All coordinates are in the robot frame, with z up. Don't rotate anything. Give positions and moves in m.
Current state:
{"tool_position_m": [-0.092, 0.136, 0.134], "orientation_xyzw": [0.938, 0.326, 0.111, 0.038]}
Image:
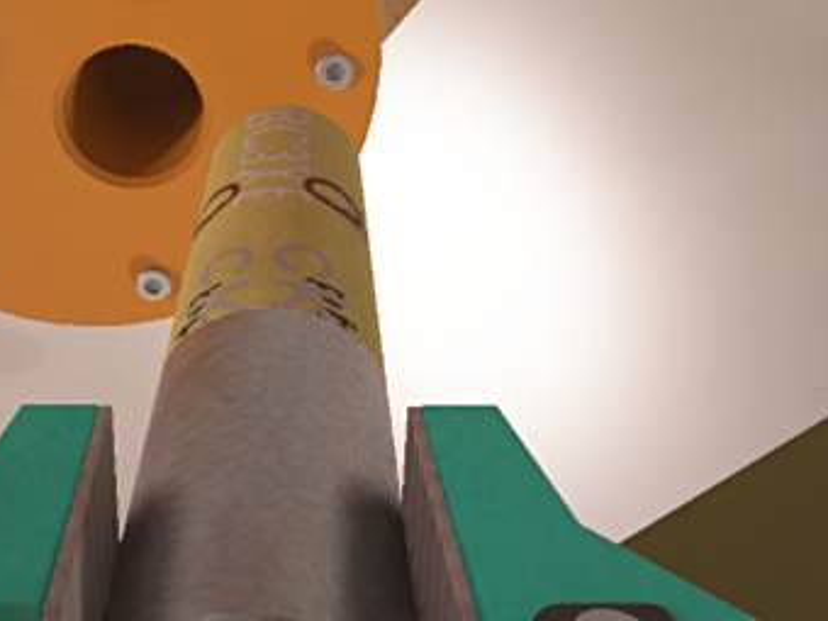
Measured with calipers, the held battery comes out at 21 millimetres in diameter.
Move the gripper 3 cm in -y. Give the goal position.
[-0.092, 0.106, 0.134]
